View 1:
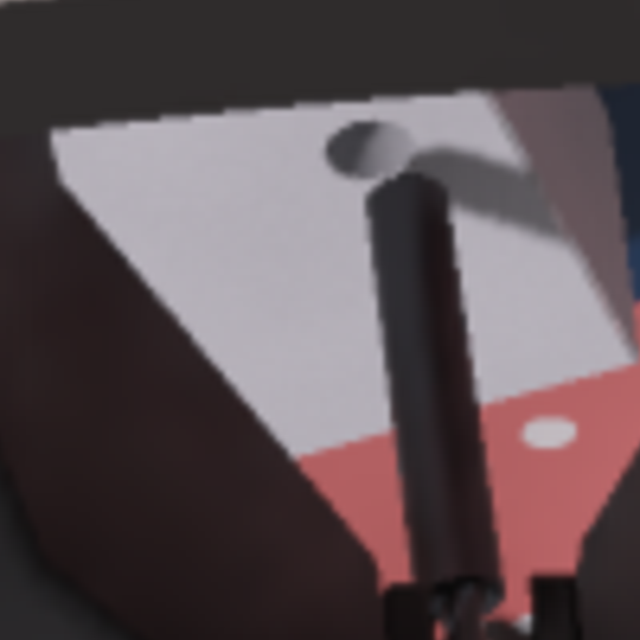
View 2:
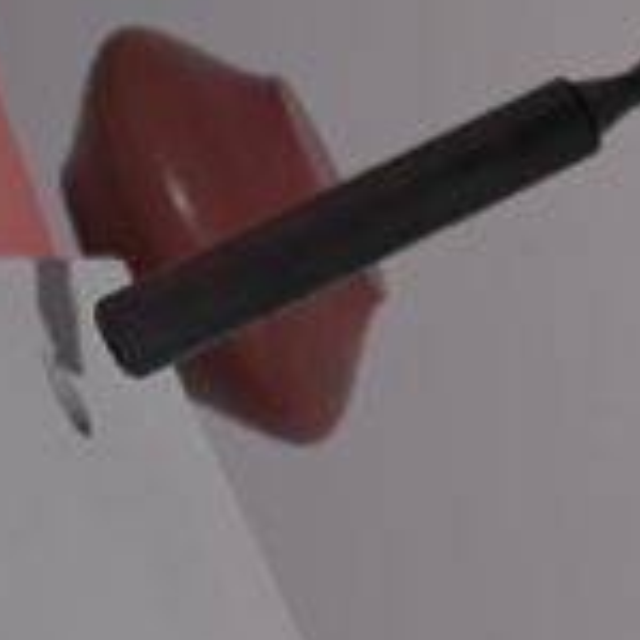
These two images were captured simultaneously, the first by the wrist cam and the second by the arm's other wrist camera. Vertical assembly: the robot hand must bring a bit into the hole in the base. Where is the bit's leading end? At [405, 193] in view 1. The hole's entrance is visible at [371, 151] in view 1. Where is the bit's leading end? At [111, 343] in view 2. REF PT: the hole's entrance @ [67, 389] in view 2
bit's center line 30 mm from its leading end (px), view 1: [458, 586]
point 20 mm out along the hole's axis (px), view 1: [385, 392]
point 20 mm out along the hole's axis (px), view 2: [387, 244]
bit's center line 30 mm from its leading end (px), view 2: [566, 121]
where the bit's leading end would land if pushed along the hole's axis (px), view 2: [64, 364]
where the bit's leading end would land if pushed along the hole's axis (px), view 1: [403, 161]
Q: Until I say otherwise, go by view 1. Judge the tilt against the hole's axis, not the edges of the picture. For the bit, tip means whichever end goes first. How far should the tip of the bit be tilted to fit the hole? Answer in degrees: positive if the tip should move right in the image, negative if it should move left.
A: +3°
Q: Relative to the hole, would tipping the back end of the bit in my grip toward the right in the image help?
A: No
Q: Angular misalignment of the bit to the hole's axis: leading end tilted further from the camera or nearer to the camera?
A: nearer
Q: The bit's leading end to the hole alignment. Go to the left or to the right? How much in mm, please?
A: left, 2.1 mm
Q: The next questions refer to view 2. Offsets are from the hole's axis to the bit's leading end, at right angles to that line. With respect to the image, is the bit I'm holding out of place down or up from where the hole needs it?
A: up
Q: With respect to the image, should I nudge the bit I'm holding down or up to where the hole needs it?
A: down
